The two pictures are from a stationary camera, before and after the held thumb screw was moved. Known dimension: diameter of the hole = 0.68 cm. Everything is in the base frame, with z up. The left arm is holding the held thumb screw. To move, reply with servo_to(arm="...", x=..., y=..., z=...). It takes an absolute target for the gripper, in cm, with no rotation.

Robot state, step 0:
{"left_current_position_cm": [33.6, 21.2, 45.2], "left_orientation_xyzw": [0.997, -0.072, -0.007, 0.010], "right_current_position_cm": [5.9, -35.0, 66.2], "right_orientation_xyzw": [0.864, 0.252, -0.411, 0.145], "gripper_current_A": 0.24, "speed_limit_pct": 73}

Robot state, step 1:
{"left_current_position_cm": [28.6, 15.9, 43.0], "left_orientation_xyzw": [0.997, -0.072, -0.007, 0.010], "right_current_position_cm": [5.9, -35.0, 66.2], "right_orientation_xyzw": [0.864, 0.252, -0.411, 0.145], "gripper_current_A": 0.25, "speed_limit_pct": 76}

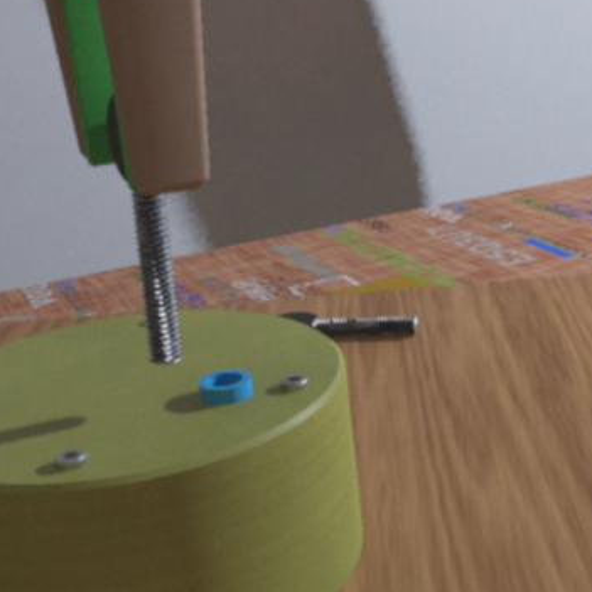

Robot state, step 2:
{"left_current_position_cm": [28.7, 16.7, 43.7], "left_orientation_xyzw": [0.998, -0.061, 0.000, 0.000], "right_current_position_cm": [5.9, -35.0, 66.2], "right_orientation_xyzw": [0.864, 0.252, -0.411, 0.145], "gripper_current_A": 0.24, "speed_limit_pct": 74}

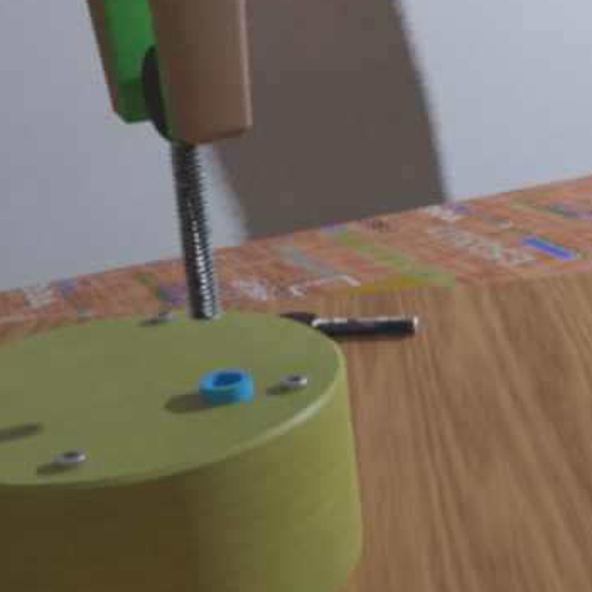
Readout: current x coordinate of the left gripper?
28.7
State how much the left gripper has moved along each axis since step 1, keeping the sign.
[0.1, 0.8, 0.7]
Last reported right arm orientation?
[0.864, 0.252, -0.411, 0.145]
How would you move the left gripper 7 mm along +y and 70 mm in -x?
servo_to(arm="left", x=21.7, y=17.4, z=43.7)
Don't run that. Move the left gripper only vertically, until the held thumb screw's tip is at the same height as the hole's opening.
servo_to(arm="left", x=28.7, y=16.7, z=42.6)
